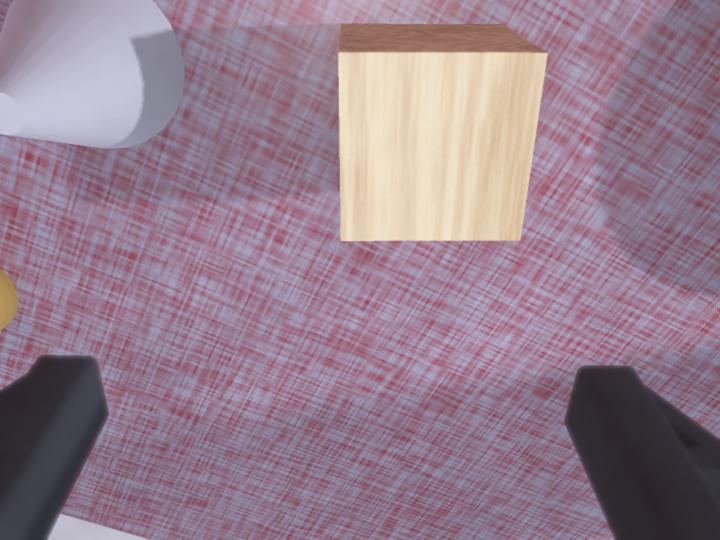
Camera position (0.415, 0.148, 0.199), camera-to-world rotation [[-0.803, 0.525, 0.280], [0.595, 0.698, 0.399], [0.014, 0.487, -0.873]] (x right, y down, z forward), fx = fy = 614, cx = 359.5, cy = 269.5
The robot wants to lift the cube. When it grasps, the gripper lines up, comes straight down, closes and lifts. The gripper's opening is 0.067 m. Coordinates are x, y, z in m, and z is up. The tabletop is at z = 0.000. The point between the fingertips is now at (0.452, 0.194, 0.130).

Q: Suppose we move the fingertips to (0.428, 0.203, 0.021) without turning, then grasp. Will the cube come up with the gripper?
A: Yes

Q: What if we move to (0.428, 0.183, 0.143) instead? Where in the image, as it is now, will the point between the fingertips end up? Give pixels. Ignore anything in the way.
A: (445, 303)

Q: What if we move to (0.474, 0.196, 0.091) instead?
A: (263, 325)

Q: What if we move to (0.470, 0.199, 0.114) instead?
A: (272, 394)
